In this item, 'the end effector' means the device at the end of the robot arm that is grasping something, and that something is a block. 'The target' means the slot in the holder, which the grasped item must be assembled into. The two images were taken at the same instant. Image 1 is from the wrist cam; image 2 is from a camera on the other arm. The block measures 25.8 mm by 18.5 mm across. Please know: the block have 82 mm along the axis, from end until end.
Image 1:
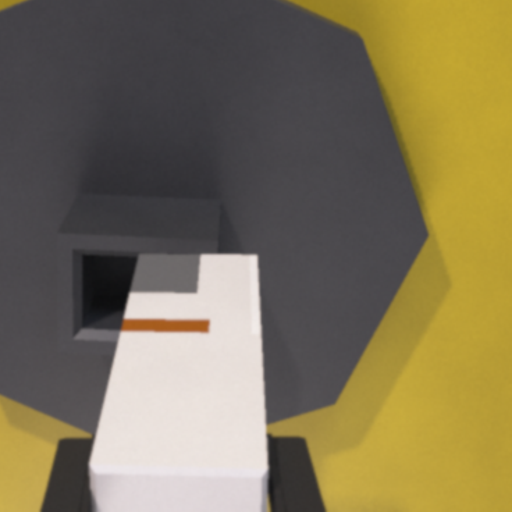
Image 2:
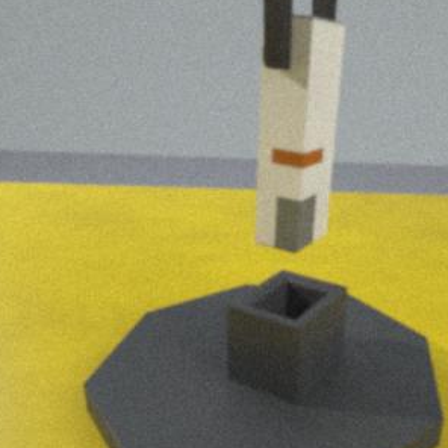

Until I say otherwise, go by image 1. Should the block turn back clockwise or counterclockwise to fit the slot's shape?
clockwise

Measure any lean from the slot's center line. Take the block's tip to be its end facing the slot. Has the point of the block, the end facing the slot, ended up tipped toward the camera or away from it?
Toward the camera

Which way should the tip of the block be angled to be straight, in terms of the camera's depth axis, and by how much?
Away from the camera, 2°

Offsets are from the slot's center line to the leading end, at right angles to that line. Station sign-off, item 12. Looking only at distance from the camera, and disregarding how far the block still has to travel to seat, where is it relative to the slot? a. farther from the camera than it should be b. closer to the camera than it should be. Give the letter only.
b

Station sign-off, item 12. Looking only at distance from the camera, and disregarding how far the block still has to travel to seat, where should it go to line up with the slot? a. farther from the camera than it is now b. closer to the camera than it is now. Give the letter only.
a

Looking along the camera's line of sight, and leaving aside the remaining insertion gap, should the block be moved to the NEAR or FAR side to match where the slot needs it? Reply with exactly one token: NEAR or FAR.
FAR

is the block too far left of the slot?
no

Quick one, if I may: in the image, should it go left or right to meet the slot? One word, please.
left
